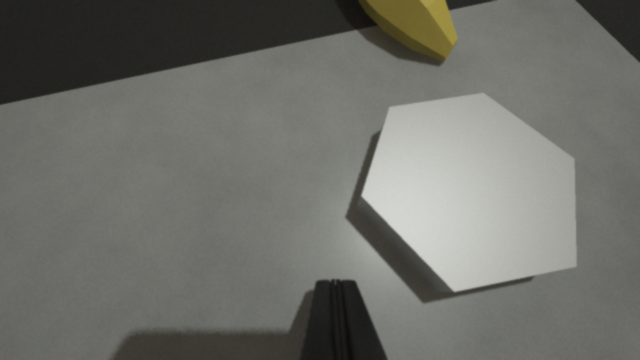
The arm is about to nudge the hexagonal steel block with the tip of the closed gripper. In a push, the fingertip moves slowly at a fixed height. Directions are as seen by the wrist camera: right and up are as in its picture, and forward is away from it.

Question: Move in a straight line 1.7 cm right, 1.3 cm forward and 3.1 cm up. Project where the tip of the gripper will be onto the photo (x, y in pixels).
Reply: (381, 181)

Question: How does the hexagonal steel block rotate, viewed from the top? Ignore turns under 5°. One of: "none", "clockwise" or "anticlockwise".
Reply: clockwise

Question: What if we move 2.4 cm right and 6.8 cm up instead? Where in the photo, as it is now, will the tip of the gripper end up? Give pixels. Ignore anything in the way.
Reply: (416, 56)

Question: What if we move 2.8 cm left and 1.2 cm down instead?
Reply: (240, 325)
